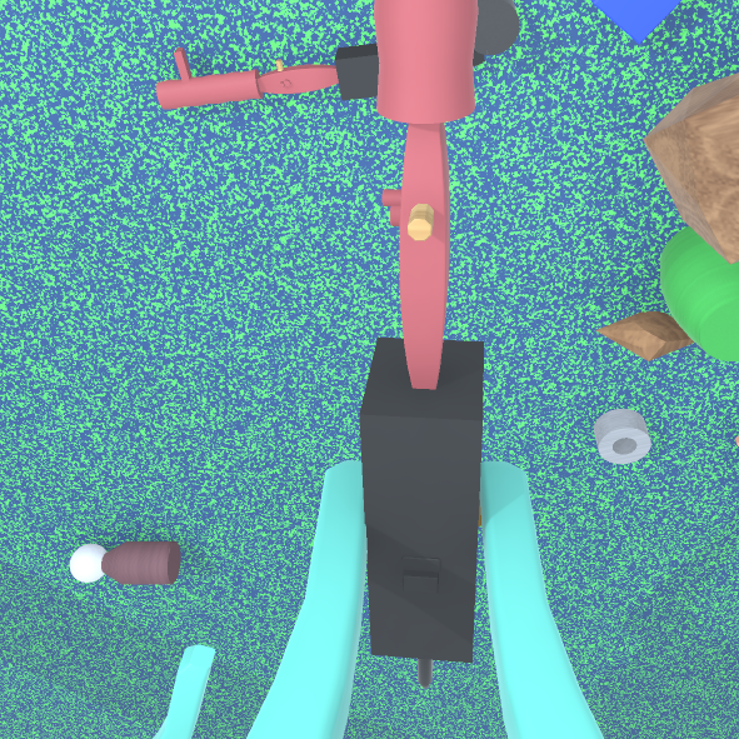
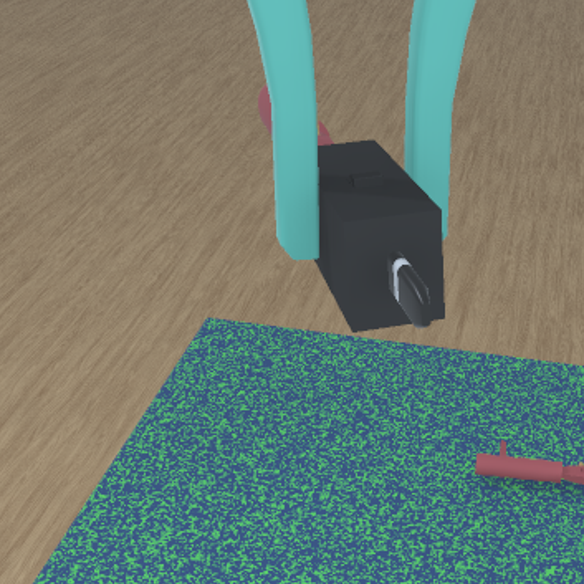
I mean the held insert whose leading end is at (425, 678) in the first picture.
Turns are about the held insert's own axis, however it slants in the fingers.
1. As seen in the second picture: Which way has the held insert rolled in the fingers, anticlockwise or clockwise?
anticlockwise

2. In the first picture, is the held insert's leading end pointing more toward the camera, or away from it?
away

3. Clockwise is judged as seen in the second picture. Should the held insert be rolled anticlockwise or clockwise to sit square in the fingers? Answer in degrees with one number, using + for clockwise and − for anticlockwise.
+4

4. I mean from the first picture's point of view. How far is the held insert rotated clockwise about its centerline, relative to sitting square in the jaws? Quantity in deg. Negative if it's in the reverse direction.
+4
